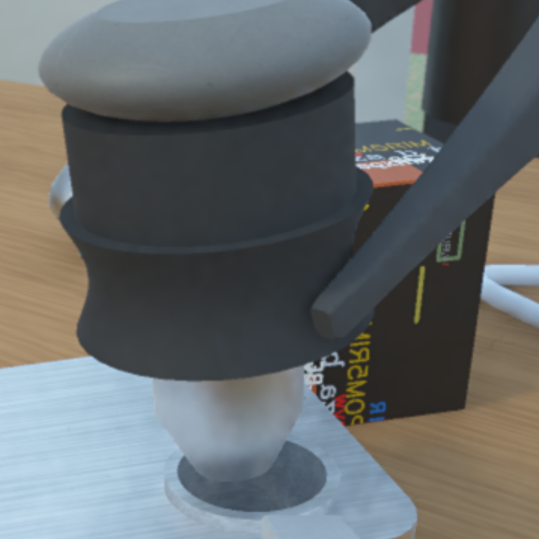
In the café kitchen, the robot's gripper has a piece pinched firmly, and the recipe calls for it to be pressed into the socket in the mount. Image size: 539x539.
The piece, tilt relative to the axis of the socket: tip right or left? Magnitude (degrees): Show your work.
Tip at (233, 460)
50 mm back along its center line: (211, 180)
If it were straight, that would be at (241, 177)
The difference has a component of 29.4 px left
At about 6.62 px/mm, that's 29.4 / 6.62 = 4.4 mm
Its back end leans asin(4.4 / 50) = 5° that way, so its tip points right
Answer: right, 5°
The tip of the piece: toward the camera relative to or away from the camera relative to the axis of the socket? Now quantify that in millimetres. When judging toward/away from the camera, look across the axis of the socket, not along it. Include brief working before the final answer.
Tip at (233, 460), socket at (251, 471)
Gap along the axis ≈ 0.8 mm
Pushed straight in, it lands at (233, 464)
Its miss has a component of 6.3 px away from the camera
Scale that way ≈ 2.97 px/mm
Offset = 6.3 / 2.97 = 2.1 mm
Answer: away, 2.1 mm
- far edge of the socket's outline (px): (252, 435)
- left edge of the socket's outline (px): (177, 468)
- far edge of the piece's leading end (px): (234, 440)
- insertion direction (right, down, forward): [0.04, 0.87, 0.49]
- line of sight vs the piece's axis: 59°
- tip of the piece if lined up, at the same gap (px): (251, 467)
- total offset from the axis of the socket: 3.8 mm
